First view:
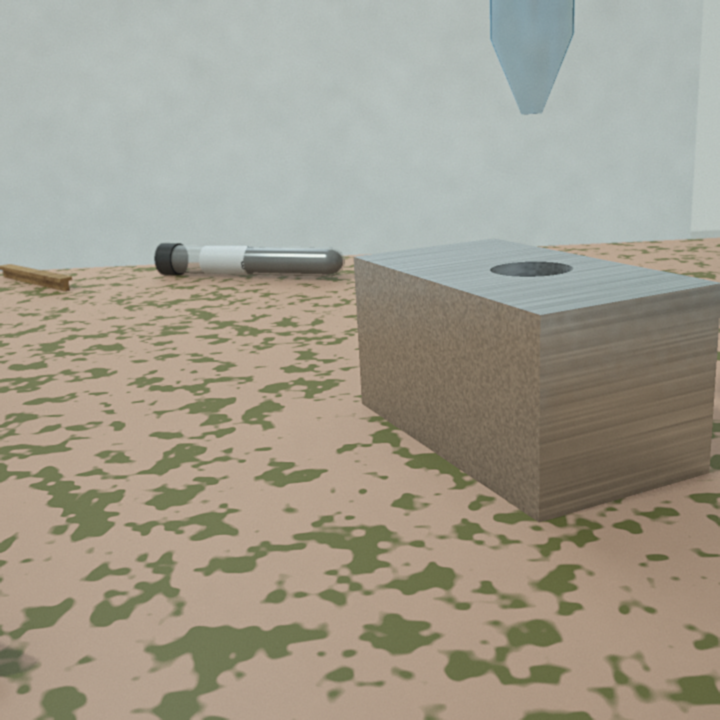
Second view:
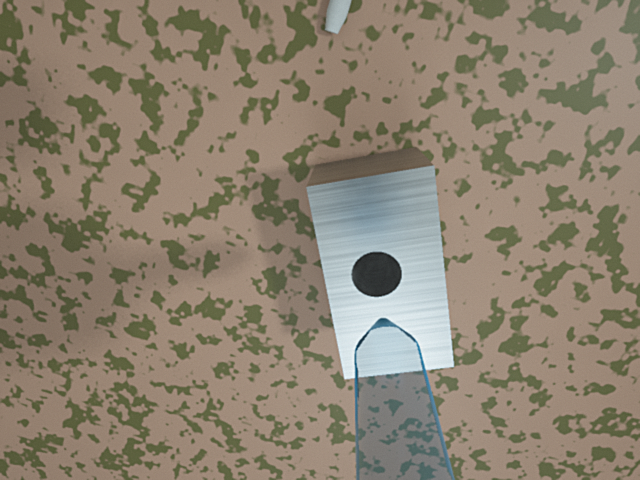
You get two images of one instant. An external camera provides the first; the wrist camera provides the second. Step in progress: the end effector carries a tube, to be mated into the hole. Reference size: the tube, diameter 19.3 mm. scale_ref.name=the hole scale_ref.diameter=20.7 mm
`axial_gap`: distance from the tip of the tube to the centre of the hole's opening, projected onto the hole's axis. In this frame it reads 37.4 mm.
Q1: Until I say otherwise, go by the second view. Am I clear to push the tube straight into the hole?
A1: Yes. It's lined up and straight, so slide it straight in.
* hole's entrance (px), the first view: [531, 268]
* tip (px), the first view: [531, 113]
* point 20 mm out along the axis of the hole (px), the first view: [531, 188]
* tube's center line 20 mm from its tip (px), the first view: [531, 24]
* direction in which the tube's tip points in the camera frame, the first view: [0.05, 0.96, 0.28]
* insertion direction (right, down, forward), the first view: [0.05, 0.96, 0.28]
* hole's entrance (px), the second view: [376, 274]
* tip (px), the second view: [383, 323]
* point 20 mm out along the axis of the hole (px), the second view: [379, 298]
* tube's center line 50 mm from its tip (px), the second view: [399, 444]
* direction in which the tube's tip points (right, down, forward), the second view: [0.06, -0.35, 0.93]
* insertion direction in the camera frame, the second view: [0.06, -0.35, 0.93]
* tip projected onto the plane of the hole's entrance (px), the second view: [376, 274]
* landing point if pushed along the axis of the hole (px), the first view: [531, 268]
